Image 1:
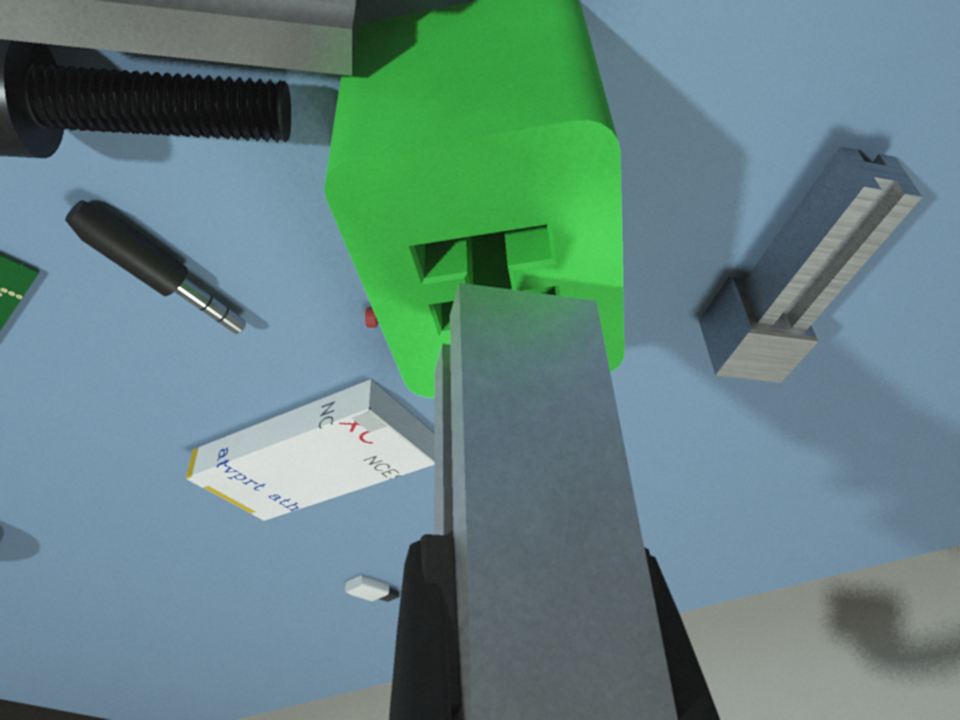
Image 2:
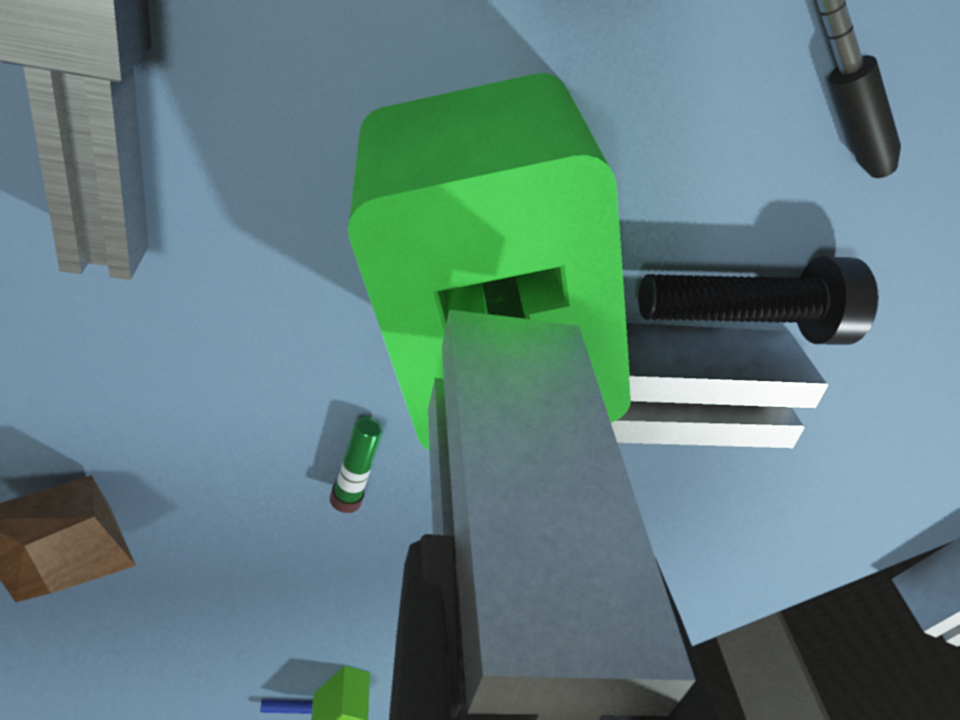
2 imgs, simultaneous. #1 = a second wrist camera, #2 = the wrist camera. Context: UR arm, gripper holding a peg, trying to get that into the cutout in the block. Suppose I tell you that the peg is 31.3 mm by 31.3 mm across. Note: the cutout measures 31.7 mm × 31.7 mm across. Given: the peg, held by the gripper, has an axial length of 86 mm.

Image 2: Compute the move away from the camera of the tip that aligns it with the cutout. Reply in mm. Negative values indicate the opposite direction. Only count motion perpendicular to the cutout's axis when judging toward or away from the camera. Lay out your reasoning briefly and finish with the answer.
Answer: Image 2: tip at [500, 369], cutout at [508, 330]
Image 1: tip at [511, 337], cutout at [490, 284]
Let g be the gap along the axis, d the offset away from image 2's camera, and s the offset to the right in image 2
s ≈ -3.9 mm
In image 2 it looks 9.0 mm out along the axis: 0.61 g + 0.79 d + 0.01 s = 9.0
In image 1 it looks 12.7 mm out along the axis: 0.71 g - 0.7 d + 0.06 s = 12.7
Solving: g = 16.7 mm, d = -1.5 mm
Answer: +1.5
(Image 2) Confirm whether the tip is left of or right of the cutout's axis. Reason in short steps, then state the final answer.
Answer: Tip at [500, 369], cutout at [508, 330]
Gap along the axis ≈ 16.8 mm
Pushed straight in, it lands at [493, 328]
Its miss has a component of 14.6 px left
Scale that way ≈ 3.78 px/mm
Offset = 14.6 / 3.78 = 3.9 mm
Answer: Left
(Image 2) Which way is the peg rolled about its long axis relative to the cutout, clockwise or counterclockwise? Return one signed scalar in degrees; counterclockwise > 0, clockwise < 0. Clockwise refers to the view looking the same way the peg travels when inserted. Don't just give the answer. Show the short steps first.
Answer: Across its tip, its midline runs from [437, 362] to [561, 375]
Matched to the cutout, that would run from [438, 381] to [563, 356]
So it's rolled about 22° clockwise
Answer: -22
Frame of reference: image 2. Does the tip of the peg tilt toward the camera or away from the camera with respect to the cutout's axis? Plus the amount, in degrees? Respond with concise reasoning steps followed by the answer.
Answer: If it were straight, the peg would be seen about 40° from end-on
It's seen about 40° from end-on
Its tail end leans 40 - 40 = 0°
Answer: 0°
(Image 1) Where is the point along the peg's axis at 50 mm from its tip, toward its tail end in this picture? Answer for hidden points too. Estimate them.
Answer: [528, 535]
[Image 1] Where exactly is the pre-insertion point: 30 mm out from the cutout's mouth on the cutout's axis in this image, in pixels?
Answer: [497, 380]
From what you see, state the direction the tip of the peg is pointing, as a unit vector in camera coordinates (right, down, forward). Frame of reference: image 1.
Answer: [-0.04, -0.78, 0.63]
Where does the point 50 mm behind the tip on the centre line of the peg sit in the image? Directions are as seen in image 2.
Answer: [528, 535]
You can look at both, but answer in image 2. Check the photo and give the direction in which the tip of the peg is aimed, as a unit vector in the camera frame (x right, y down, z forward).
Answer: [-0.08, -0.63, 0.78]
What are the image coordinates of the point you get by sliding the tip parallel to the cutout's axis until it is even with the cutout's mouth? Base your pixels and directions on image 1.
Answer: [506, 286]
